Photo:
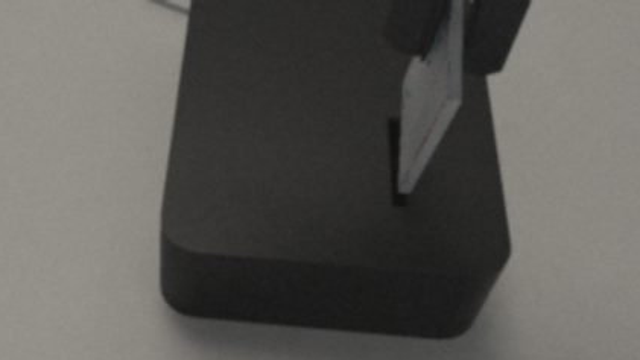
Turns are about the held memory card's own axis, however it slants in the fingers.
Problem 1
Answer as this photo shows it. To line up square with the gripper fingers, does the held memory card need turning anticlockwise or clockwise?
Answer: Clockwise

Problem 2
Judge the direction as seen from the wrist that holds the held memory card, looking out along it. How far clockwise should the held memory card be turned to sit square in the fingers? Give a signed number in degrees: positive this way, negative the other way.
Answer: 19
